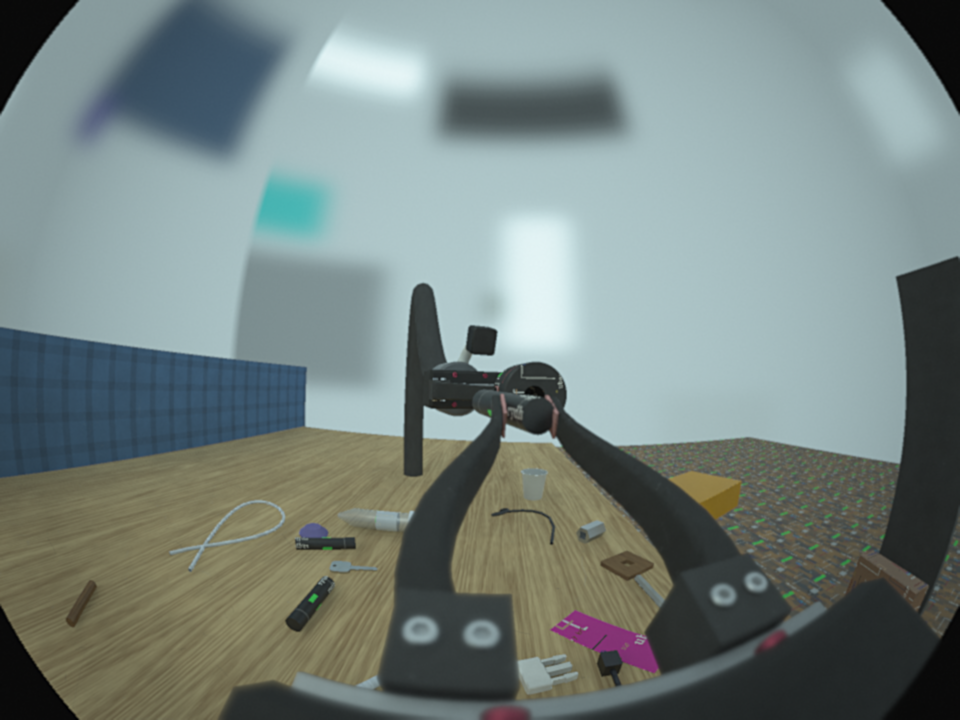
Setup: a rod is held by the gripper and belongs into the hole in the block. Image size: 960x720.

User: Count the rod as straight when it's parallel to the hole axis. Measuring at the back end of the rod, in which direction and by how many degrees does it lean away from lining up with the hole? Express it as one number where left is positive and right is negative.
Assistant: -7.6°

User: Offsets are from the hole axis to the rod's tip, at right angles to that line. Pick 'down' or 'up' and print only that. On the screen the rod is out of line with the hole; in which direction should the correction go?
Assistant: up

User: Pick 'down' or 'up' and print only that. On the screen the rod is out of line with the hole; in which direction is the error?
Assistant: down

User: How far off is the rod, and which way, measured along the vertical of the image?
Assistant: 1.7 mm toward the bottom

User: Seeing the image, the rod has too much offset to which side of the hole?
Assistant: The left

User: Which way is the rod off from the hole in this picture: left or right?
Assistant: left
